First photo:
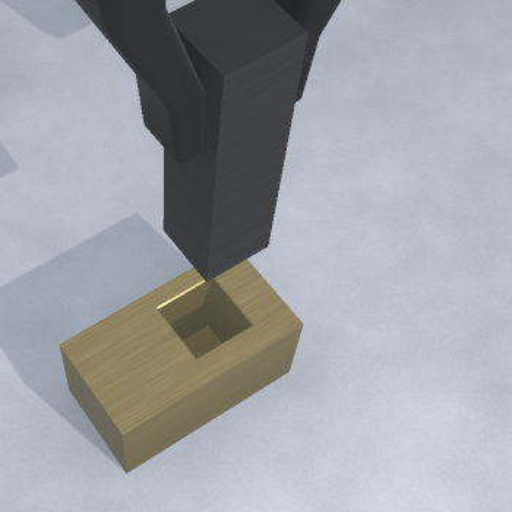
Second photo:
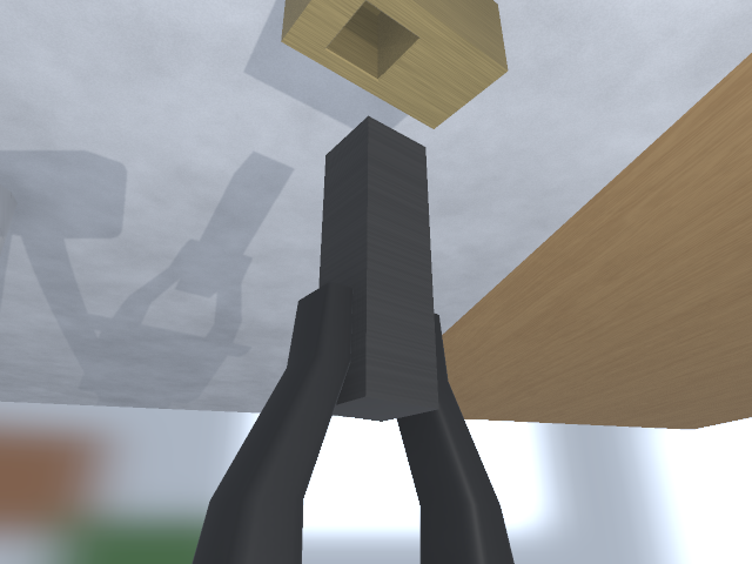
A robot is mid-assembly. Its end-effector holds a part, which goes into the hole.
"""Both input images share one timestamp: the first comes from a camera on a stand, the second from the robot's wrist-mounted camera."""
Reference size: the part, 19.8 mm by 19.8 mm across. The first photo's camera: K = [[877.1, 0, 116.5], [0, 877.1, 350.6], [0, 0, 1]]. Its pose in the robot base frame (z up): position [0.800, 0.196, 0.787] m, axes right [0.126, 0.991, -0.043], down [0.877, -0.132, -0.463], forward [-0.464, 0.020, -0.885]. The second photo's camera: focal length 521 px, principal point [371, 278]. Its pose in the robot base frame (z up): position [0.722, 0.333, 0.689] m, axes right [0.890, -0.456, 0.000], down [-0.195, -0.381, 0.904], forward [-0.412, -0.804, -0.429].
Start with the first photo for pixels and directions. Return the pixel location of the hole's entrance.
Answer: [204, 316]
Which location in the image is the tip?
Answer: [215, 238]
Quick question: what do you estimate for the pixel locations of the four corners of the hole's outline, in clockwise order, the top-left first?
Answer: [157, 308], [212, 276], [252, 324], [196, 358]
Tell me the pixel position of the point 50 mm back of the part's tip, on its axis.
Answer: [228, 102]
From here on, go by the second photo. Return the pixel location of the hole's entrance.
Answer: [372, 44]
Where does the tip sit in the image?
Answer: [375, 151]
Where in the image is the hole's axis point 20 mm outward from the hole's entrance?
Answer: [372, 91]
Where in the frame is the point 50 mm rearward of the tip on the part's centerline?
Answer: [374, 320]
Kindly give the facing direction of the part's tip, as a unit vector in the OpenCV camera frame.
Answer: [0.00, -0.90, 0.43]
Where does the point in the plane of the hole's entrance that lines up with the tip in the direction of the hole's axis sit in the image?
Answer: [374, 41]
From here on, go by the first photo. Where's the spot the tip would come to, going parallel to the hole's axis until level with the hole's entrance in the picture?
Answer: [207, 319]
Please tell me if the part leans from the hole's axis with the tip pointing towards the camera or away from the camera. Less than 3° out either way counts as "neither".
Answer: neither
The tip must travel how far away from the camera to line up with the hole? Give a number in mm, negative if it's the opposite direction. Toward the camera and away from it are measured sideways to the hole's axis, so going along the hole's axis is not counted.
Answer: 1
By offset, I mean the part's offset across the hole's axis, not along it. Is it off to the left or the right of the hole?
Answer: right
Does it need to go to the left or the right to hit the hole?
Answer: left
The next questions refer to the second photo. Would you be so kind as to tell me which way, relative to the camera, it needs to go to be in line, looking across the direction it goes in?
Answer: Away from the camera
